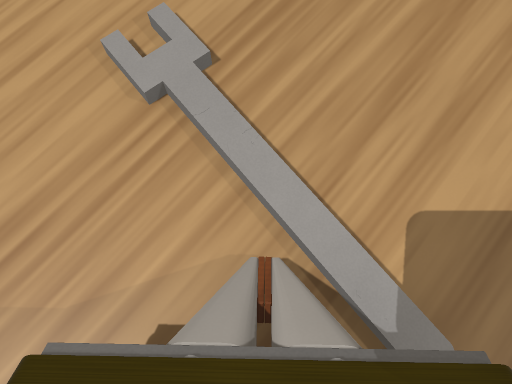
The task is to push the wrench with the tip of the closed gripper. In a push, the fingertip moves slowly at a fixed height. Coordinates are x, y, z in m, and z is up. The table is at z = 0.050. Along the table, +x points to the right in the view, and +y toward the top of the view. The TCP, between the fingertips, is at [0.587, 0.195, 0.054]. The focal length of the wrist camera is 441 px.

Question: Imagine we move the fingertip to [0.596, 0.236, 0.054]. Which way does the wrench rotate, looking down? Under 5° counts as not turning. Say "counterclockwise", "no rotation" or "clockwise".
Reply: counterclockwise
